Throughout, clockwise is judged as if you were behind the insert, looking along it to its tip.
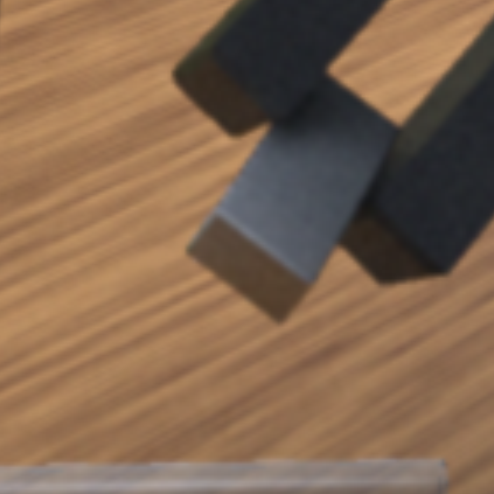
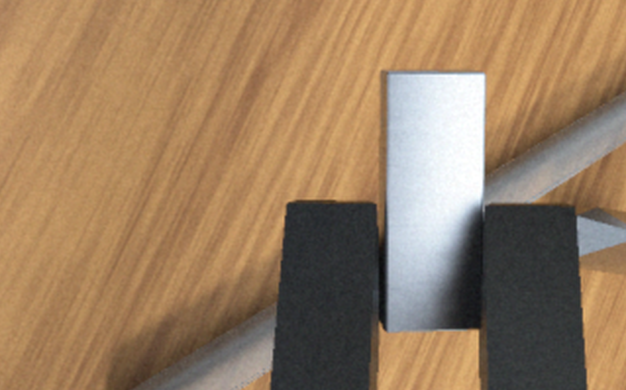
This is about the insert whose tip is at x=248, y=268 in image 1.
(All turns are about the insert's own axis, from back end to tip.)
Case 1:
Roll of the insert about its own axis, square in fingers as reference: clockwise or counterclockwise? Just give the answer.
clockwise
